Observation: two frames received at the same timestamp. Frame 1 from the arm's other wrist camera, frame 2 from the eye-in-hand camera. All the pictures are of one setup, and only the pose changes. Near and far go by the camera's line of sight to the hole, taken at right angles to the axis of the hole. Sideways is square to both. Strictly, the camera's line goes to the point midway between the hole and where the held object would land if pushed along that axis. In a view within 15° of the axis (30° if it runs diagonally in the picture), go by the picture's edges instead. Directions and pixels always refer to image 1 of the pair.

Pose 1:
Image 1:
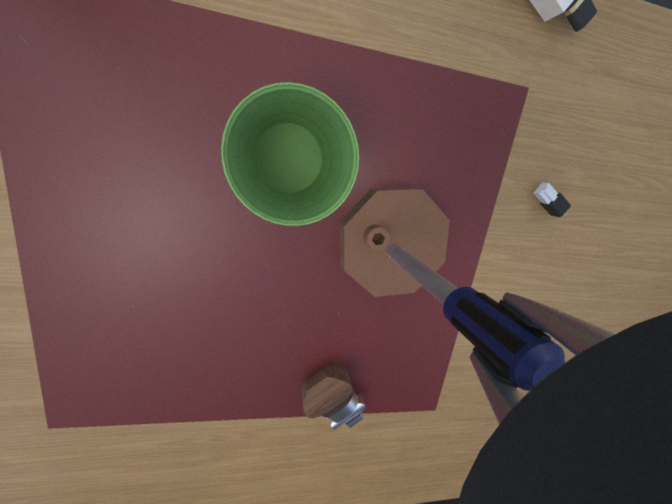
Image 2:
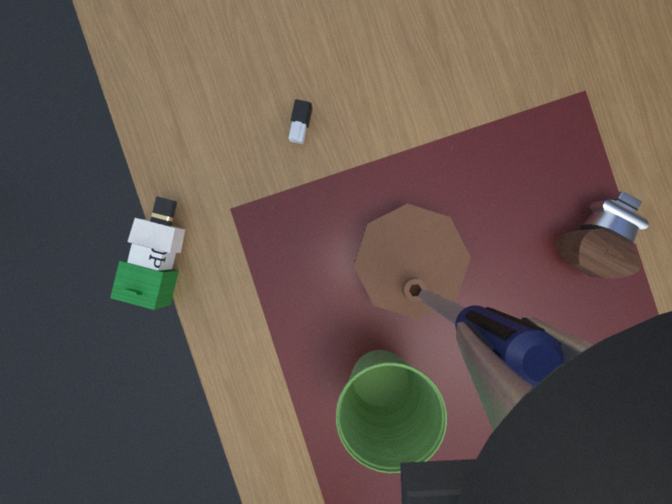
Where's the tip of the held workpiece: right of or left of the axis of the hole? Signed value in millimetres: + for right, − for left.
0.0
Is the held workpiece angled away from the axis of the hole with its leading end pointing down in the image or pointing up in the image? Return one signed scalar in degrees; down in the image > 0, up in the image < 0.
0.0
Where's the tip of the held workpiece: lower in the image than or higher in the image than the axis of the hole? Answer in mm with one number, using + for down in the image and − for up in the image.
0.0
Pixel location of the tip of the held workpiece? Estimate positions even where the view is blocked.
[392, 249]

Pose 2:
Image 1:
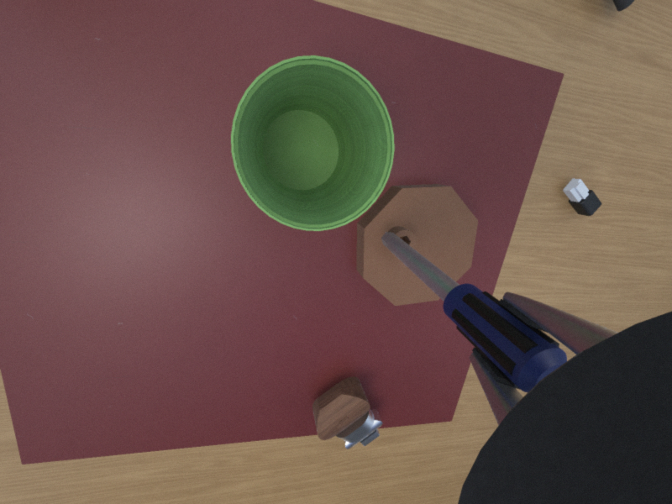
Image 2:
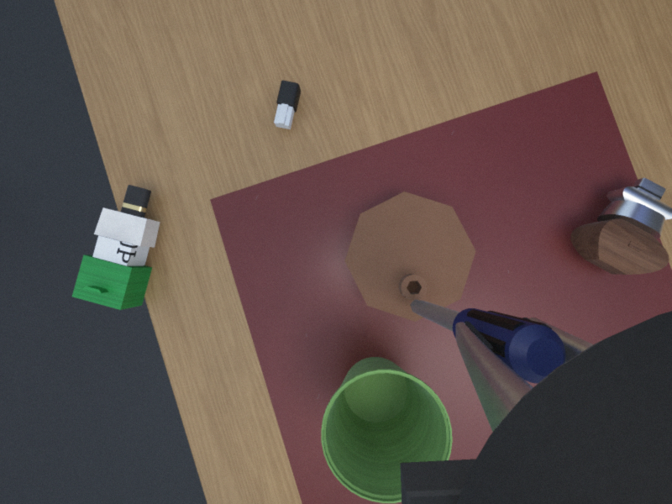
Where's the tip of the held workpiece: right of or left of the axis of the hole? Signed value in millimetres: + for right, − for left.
-11.7
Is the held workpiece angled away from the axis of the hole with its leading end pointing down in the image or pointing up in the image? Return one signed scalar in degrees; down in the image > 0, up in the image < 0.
-3.8
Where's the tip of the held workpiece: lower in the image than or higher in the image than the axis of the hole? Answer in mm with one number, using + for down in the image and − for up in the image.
-4.2
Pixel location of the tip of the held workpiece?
[387, 238]

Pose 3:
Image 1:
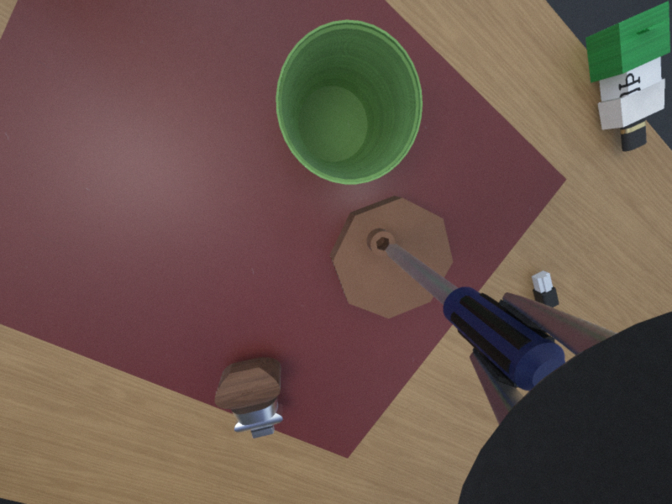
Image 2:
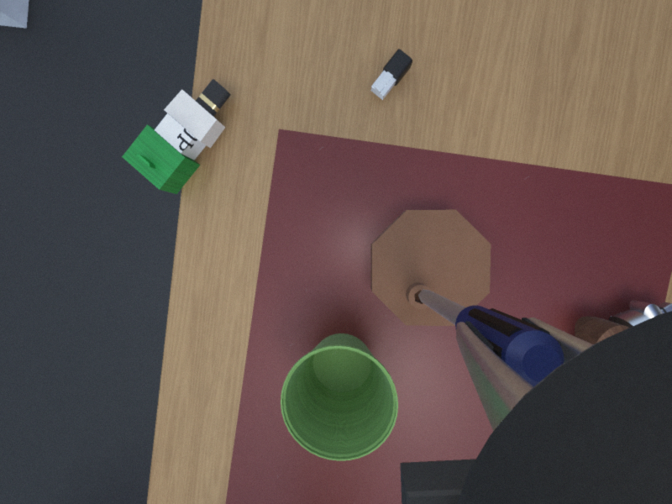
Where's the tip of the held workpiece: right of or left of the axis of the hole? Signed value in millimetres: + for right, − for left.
2.6
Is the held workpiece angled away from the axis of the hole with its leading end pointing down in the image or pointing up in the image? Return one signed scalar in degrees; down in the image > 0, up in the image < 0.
-1.9
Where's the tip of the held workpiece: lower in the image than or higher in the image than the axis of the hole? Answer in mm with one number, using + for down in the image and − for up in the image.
1.4
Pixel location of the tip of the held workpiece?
[392, 249]

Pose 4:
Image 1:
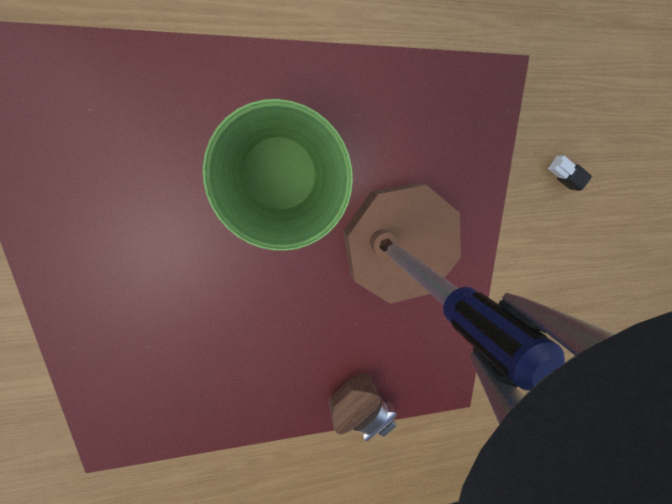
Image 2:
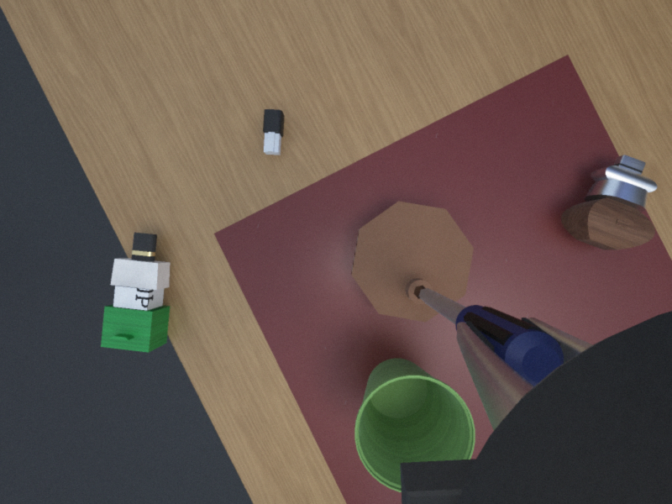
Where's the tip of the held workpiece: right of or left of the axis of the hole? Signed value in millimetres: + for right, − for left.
0.0
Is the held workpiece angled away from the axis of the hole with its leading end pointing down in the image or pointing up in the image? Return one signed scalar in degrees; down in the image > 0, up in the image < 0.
0.3
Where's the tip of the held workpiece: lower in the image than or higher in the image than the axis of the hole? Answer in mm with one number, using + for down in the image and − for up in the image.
0.1
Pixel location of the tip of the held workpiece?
[392, 250]

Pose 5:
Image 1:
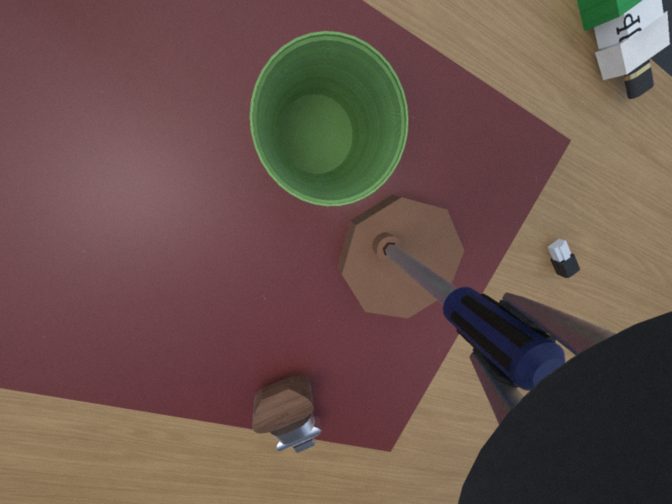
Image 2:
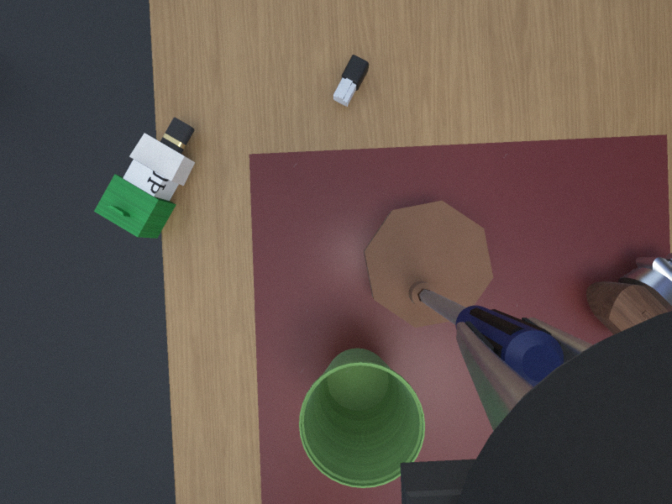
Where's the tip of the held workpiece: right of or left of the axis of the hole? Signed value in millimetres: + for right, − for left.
0.2
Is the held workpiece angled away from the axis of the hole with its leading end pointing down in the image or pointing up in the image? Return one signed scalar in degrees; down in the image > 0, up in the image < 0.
0.2
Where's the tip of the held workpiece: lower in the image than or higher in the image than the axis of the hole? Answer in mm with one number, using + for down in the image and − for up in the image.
0.1
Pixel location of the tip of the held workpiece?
[391, 250]

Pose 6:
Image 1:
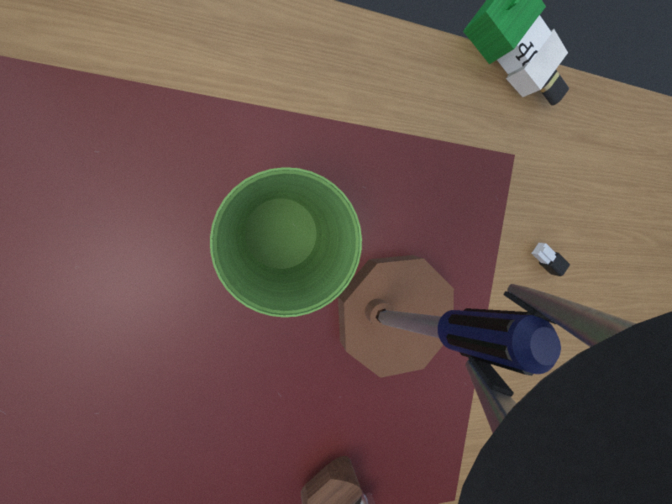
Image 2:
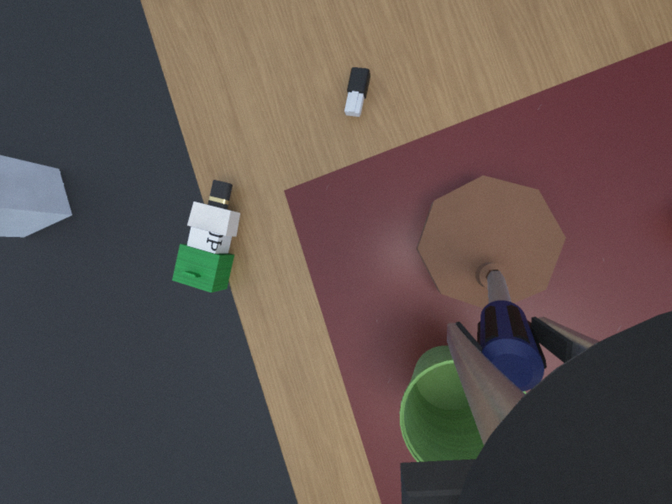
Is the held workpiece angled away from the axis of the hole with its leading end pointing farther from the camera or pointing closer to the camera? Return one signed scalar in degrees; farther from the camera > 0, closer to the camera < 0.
12.6
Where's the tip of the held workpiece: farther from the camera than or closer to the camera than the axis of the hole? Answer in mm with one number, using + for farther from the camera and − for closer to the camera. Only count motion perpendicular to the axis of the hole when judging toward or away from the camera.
0.1
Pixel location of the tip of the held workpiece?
[384, 317]
